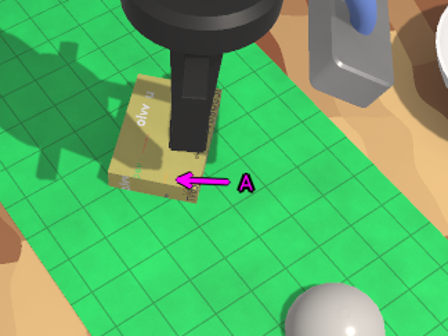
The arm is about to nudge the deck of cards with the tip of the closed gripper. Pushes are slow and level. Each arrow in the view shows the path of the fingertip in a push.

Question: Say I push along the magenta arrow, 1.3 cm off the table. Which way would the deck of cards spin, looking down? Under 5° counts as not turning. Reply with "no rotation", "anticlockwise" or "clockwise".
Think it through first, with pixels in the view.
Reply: The push goes from (227, 182) to (179, 179).
In the view, it goes mostly left.
The center of mass is at (166, 136).
The push's line passes below the center of mass.
Pushing left, below the center of mass, turns it clockwise.
Answer: clockwise
